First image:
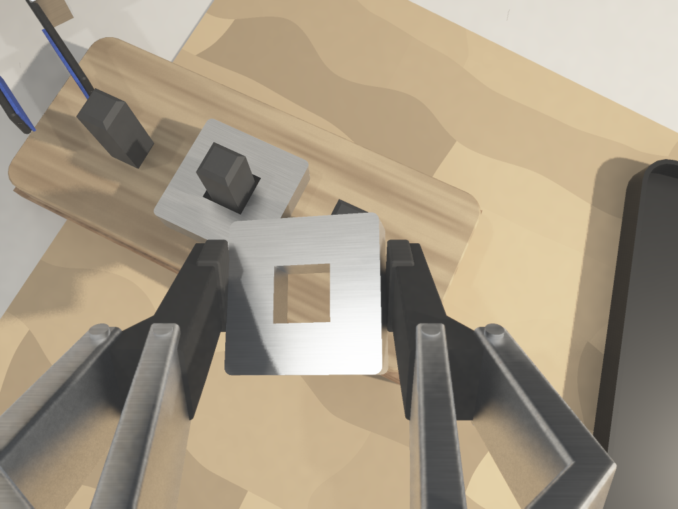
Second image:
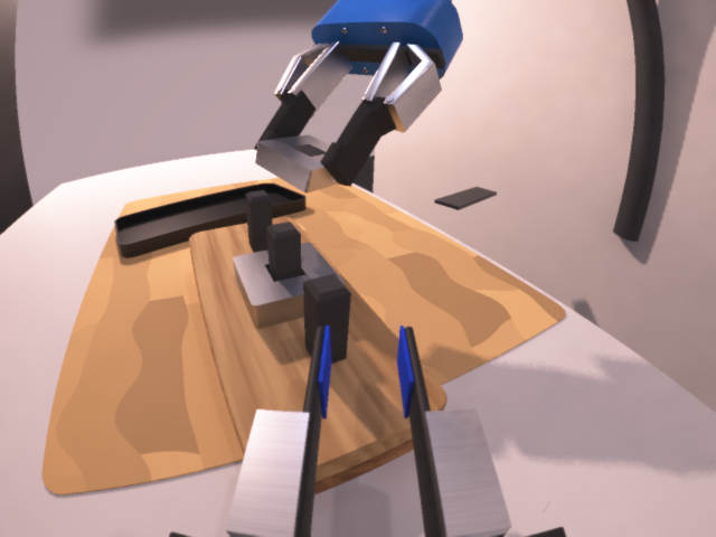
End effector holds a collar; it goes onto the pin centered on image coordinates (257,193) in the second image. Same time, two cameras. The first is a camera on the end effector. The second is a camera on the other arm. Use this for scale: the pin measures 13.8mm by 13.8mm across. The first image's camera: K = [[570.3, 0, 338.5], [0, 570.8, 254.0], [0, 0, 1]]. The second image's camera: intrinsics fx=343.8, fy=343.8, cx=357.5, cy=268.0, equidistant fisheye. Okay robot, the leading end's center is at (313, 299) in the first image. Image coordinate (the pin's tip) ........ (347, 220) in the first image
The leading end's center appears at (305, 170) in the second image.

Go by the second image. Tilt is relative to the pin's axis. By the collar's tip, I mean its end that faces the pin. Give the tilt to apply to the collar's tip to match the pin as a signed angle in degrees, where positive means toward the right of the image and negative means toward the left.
+10°

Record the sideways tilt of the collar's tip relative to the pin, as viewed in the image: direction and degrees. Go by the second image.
Left, 10°

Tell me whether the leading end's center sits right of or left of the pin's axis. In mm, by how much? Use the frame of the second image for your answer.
Right, 30.6 mm

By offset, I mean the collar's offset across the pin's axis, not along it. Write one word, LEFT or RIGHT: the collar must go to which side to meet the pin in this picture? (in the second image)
LEFT

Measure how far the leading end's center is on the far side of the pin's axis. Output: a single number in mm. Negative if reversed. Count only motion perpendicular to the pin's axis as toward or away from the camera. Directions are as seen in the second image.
12.6

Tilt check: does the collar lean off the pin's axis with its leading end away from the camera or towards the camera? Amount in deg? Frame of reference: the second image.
Away, 7°

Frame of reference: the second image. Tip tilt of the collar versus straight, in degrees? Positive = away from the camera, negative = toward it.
+7°

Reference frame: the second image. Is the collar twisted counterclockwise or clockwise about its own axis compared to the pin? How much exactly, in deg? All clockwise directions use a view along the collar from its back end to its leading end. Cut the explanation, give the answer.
Counterclockwise, 26°

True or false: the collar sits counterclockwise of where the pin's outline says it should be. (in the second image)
True.
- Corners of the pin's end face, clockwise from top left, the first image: (341, 203), (365, 214), (354, 238), (329, 226)
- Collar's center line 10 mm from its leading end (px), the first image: (305, 295)
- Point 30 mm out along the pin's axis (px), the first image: (349, 189)
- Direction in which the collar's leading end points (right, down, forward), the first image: [0.21, 0.21, 0.96]
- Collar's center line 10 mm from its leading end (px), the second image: (308, 156)
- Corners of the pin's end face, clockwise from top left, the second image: (248, 192), (263, 190), (267, 194), (252, 197)
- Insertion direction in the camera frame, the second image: [-0.07, 0.84, 0.53]
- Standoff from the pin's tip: 10.4 mm
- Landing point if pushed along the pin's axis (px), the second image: (304, 185)
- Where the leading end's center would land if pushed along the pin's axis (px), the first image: (315, 305)

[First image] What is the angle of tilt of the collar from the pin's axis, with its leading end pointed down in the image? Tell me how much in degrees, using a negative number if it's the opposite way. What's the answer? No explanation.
-3

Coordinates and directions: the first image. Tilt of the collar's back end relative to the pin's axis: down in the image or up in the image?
Down
